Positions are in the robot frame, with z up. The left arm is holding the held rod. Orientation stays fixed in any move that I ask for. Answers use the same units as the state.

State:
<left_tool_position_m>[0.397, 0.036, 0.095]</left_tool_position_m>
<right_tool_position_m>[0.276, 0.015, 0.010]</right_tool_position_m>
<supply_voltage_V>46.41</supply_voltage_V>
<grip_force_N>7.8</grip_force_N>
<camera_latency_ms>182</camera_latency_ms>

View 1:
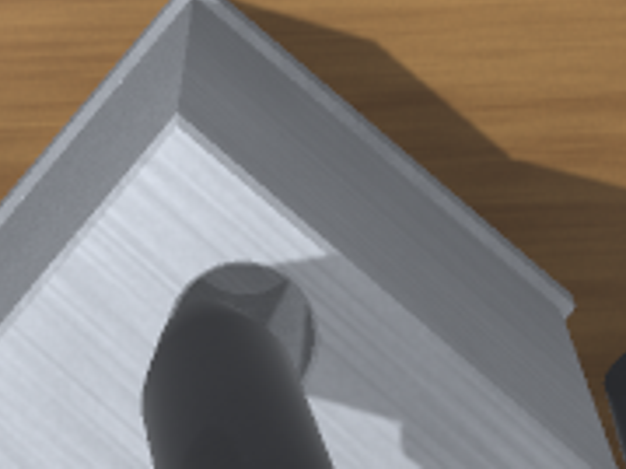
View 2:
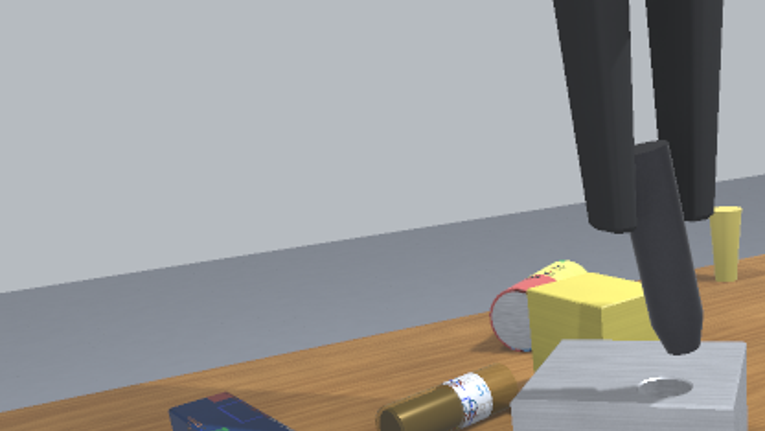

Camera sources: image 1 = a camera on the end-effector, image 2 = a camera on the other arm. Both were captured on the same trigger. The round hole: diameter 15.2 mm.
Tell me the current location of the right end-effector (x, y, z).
[0.276, 0.015, 0.010]
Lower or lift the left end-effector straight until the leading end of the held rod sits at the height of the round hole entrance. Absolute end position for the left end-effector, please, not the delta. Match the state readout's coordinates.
[0.397, 0.036, 0.083]
